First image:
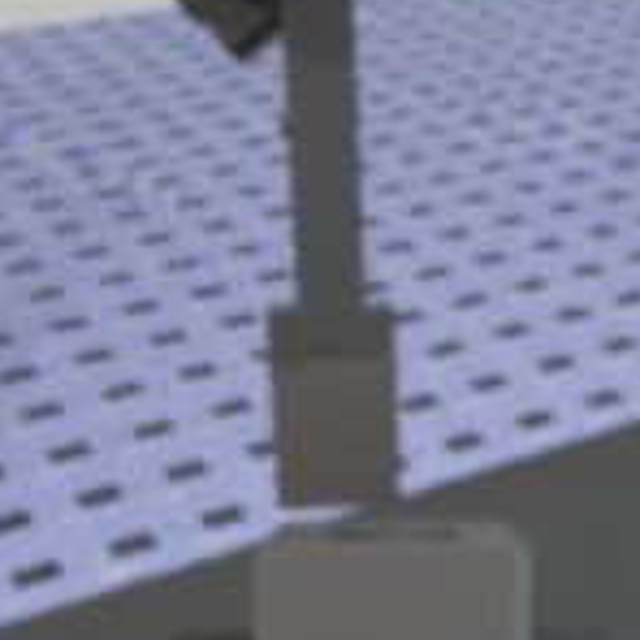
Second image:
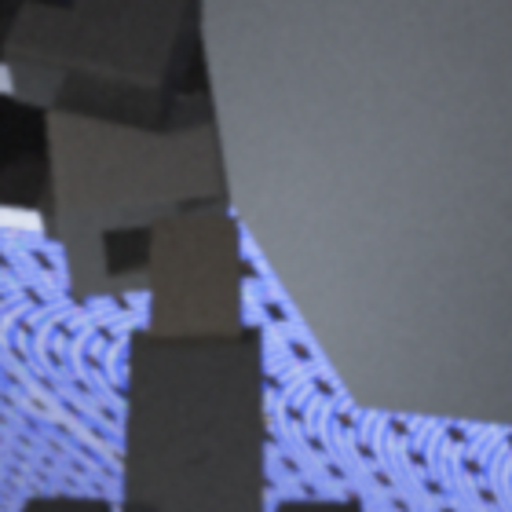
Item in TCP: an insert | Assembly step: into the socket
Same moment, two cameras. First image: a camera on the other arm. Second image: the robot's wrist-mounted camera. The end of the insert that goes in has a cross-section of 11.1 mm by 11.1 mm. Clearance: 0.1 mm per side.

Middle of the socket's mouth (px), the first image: [392, 533]
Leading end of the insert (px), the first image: [337, 495]
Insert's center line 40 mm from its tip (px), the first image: [316, 34]
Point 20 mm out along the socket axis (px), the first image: [392, 302]
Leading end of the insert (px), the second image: [198, 241]
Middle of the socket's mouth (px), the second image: [146, 250]
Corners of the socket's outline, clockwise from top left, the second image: [101, 230], [188, 221], [188, 269], [107, 277]
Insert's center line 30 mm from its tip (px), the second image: [195, 450]
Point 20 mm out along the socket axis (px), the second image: [164, 382]
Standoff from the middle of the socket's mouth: 3 mm
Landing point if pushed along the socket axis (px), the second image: [195, 223]
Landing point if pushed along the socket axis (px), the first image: [337, 525]

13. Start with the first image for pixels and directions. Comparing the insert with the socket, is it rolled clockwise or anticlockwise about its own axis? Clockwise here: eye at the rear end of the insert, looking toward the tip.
Anticlockwise

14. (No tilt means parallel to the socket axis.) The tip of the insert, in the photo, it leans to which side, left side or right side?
right

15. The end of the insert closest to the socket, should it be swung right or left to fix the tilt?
It should be swung left.

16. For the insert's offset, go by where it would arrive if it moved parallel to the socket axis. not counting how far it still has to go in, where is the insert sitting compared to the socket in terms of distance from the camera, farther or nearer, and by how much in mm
farther, 7 mm

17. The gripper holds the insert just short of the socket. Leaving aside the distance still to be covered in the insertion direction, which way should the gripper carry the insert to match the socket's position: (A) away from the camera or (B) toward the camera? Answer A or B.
B

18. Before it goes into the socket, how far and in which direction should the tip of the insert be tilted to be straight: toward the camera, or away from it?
8° toward the camera

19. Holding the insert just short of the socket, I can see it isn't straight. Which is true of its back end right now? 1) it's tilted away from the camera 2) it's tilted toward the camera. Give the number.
2

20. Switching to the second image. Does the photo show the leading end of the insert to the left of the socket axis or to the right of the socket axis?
Right

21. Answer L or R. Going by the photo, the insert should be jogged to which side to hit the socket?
L
